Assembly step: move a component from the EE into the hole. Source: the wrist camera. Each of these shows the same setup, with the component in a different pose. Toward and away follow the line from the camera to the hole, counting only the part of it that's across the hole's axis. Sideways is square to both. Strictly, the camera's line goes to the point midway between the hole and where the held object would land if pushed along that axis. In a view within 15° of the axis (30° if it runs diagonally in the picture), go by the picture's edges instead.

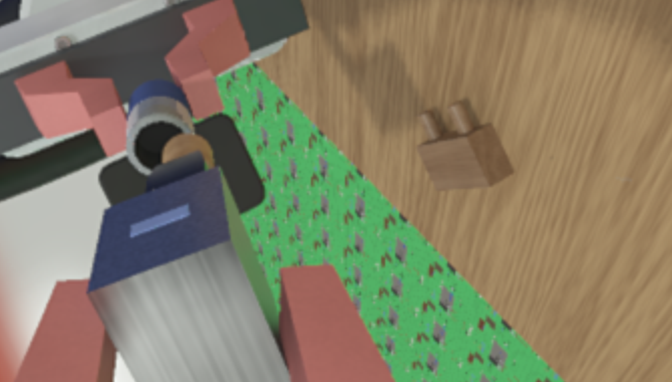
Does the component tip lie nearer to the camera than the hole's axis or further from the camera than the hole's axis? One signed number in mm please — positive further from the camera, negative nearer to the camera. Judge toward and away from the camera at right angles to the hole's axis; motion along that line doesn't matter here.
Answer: 1
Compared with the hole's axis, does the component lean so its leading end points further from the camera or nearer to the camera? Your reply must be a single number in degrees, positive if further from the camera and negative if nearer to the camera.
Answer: 2
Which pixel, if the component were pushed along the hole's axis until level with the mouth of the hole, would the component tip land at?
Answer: (186, 147)
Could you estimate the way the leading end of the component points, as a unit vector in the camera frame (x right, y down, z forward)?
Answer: [-0.10, -0.39, 0.91]

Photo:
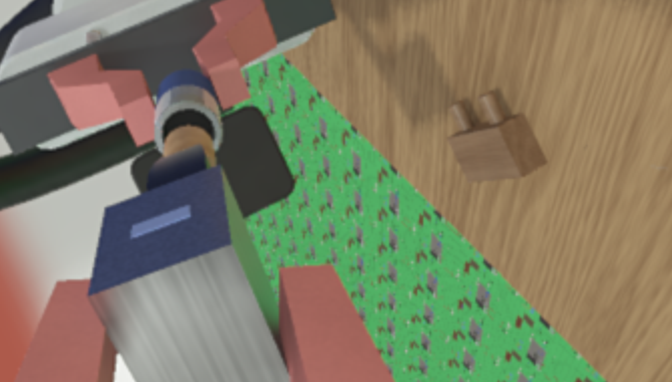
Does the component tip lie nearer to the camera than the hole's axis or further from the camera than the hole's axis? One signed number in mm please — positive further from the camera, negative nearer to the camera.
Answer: 0
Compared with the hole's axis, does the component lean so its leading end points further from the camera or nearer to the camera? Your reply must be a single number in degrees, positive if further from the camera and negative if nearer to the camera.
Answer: 0
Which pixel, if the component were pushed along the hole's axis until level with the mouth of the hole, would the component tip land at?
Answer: (188, 134)
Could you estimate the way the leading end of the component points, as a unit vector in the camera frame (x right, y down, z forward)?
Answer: [-0.09, -0.42, 0.90]

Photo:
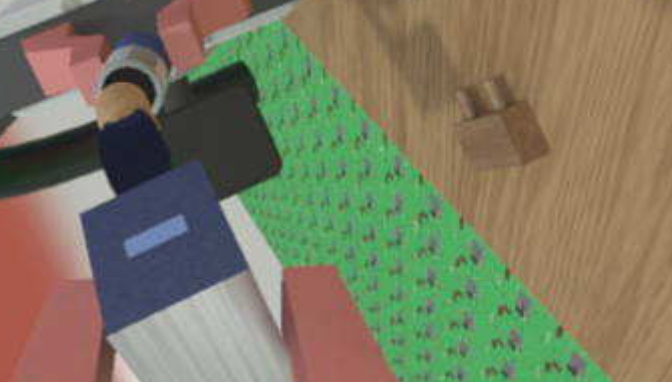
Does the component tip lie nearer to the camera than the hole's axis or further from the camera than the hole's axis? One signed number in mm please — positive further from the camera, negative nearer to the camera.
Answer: -2
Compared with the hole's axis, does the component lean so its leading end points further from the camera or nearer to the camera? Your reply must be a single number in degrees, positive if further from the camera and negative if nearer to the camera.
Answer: -3
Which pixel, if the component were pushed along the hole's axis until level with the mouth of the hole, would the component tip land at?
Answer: (128, 82)
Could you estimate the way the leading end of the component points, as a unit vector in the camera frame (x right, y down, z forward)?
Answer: [-0.32, -0.57, 0.76]

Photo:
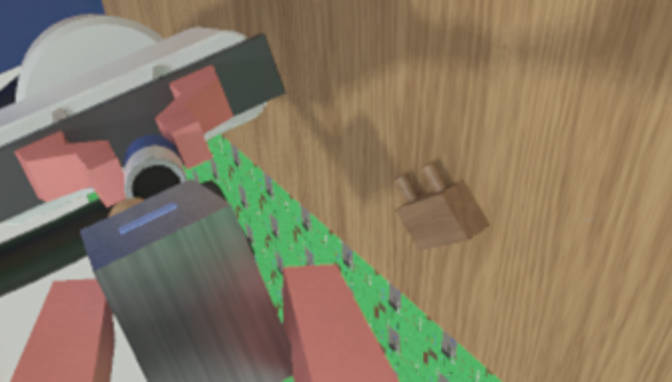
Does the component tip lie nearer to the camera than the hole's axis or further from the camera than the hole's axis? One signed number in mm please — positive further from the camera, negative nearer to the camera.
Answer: 2
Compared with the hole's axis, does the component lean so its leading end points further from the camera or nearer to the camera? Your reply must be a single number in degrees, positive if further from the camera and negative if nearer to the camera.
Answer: 7
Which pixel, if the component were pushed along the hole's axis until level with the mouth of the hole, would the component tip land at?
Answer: (130, 199)
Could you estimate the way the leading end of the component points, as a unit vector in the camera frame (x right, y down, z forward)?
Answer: [-0.29, -0.14, 0.95]

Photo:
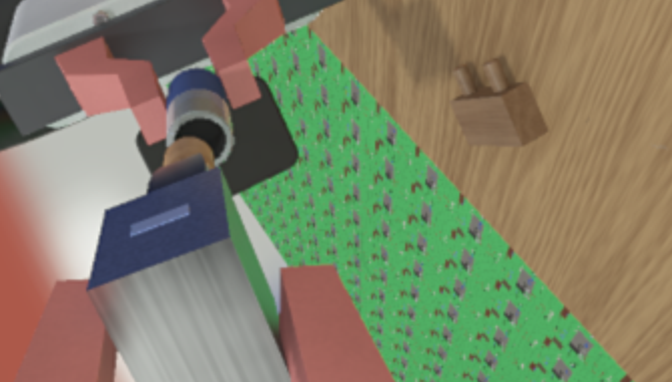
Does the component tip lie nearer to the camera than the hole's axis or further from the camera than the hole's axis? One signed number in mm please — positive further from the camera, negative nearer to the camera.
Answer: -1
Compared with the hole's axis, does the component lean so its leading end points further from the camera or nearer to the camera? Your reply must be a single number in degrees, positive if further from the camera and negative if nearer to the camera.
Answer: 9
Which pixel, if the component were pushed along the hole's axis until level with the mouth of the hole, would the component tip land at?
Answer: (188, 139)
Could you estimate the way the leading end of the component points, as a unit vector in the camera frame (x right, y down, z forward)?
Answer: [-0.09, -0.38, 0.92]
